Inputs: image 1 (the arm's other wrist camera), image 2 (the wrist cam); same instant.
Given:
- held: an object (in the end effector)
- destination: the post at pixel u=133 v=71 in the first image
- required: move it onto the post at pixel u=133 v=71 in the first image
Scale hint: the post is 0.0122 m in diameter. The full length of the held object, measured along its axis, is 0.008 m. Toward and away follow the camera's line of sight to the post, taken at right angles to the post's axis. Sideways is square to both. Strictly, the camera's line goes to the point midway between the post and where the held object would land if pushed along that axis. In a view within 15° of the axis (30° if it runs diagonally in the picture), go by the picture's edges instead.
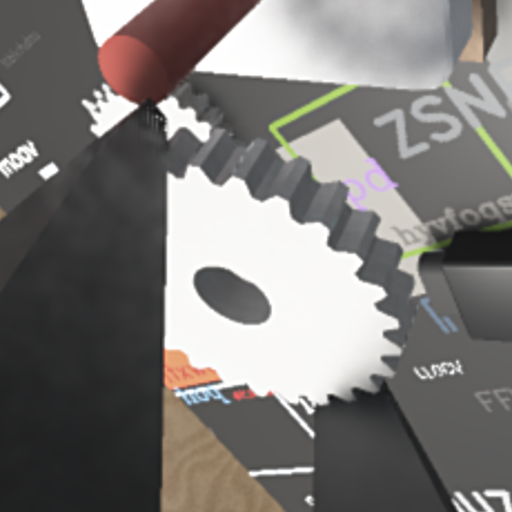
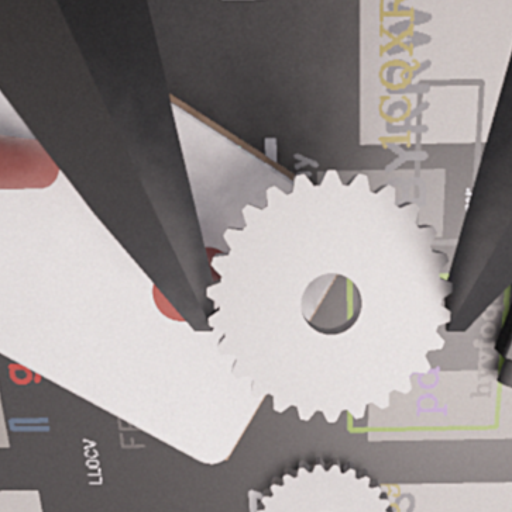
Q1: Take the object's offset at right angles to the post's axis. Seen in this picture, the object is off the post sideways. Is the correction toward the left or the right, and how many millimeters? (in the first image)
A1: Toward the left, 31 mm

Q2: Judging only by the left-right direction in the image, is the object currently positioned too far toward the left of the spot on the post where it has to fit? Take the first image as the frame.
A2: No

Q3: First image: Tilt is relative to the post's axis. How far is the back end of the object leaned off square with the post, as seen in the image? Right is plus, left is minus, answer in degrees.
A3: 4°

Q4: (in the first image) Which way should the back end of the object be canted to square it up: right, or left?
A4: It should be canted left.

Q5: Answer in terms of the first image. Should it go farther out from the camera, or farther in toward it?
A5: Farther in toward the camera, 9 mm.

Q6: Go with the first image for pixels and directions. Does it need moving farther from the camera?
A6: No.
